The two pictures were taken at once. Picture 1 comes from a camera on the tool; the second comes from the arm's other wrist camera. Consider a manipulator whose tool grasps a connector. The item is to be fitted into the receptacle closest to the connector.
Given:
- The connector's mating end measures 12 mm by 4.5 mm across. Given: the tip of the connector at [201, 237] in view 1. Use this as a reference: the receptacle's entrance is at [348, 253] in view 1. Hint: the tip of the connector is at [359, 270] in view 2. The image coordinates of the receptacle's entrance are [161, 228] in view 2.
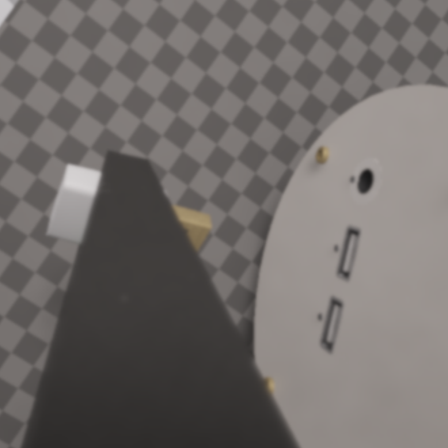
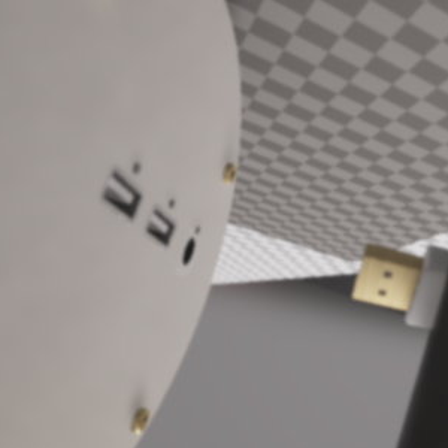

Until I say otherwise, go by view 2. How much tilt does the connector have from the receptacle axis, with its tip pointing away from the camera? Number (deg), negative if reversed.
-3.1
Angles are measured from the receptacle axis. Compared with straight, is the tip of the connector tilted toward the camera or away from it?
The tip is tilted 3.1° toward the camera.
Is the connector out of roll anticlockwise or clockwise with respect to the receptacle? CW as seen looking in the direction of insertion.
Clockwise
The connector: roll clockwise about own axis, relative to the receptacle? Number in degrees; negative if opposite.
35.5
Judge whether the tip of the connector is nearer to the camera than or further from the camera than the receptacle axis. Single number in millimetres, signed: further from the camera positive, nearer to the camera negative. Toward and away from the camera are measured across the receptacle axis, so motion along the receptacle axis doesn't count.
-3
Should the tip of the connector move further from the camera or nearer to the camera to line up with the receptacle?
Further
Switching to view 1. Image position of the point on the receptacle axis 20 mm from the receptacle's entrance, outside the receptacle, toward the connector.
[277, 238]
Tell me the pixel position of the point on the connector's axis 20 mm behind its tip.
[123, 217]
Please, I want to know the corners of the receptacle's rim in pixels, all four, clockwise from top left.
[348, 227], [359, 231], [348, 279], [337, 273]
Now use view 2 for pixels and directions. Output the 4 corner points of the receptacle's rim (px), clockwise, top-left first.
[155, 206], [175, 225], [167, 247], [145, 230]
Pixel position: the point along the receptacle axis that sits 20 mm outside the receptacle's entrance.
[264, 251]
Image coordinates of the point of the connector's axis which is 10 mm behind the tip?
[406, 281]
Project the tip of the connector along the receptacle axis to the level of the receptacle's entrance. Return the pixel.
[155, 223]
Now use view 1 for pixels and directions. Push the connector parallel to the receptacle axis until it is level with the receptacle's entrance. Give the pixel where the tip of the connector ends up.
[345, 266]
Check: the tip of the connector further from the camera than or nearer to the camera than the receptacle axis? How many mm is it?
0 mm
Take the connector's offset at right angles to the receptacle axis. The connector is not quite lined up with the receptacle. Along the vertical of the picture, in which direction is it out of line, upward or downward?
Downward
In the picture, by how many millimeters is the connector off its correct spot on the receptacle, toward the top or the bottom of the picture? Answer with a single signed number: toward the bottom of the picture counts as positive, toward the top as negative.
+4 mm
